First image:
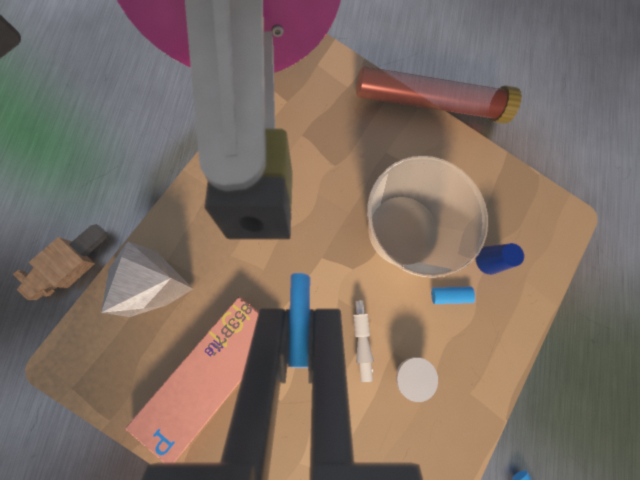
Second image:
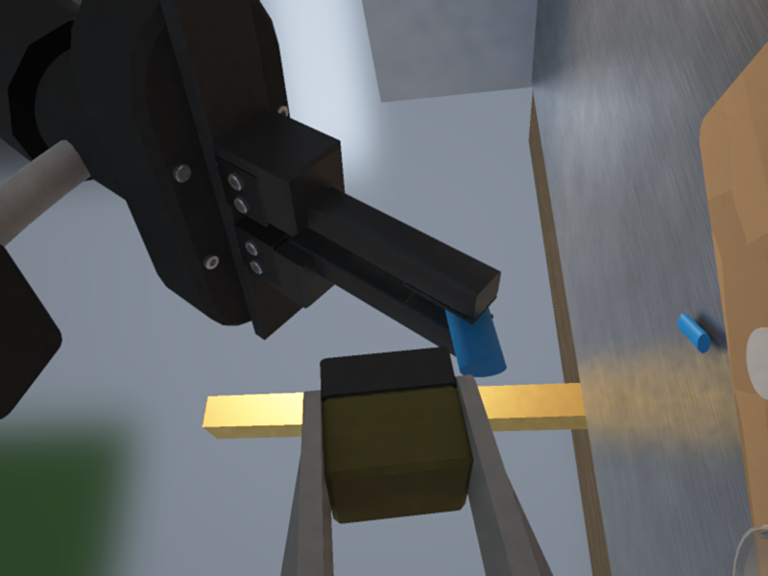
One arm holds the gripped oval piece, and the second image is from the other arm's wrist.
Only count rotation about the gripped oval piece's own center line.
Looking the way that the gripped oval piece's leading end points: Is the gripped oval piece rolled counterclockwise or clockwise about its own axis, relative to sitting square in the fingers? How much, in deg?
6 deg counterclockwise
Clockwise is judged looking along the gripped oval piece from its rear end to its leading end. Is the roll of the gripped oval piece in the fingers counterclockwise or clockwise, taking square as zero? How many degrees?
6 deg counterclockwise
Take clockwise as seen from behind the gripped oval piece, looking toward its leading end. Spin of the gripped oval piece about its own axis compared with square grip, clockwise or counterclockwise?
Counterclockwise
